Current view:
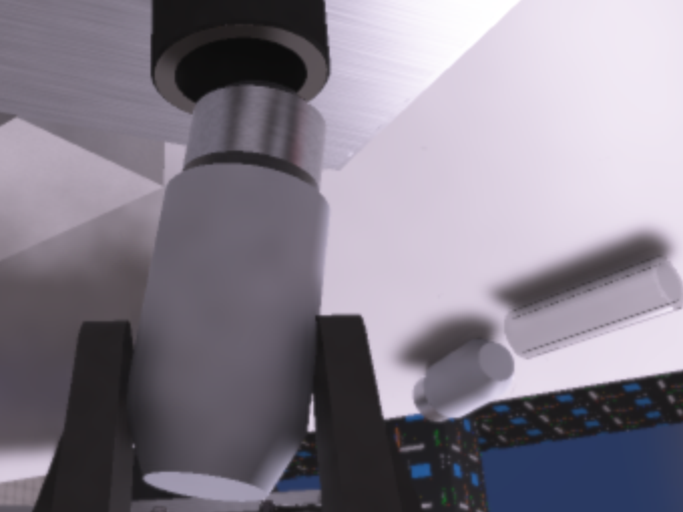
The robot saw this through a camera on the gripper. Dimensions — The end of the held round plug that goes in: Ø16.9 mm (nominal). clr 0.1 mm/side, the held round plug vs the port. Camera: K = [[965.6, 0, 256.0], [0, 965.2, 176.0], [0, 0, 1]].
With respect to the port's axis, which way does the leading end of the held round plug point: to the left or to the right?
right
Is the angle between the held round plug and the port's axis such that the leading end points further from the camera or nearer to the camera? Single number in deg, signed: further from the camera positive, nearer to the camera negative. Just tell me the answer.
1
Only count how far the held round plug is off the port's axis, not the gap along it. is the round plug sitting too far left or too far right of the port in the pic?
too far right
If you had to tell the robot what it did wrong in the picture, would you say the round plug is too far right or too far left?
I'd say it's too far right.
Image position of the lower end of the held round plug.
[261, 107]
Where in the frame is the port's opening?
[240, 76]
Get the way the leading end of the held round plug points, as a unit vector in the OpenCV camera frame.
[0.13, -0.87, 0.47]
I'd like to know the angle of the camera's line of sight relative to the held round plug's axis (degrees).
58°
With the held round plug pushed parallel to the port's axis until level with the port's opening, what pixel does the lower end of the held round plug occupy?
[260, 75]
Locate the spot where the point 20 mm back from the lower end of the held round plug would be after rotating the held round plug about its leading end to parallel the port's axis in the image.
[268, 252]
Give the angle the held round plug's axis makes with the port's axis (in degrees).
9°
